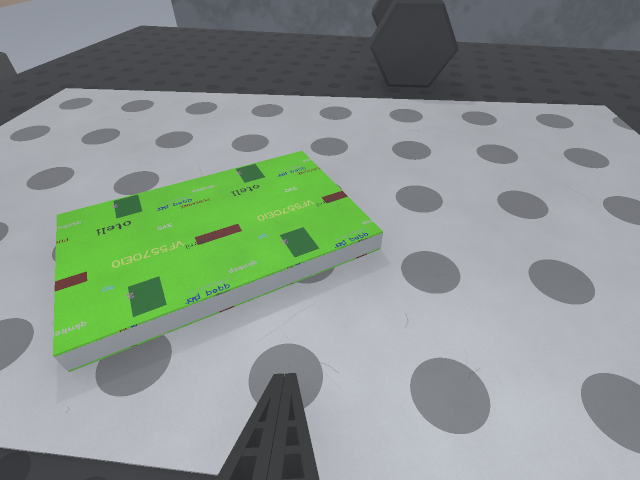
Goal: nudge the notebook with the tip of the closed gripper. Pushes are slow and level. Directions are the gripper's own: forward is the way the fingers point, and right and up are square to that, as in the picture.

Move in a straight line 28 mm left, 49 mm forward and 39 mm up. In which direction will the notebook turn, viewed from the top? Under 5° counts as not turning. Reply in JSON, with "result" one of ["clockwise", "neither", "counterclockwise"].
{"result": "neither"}
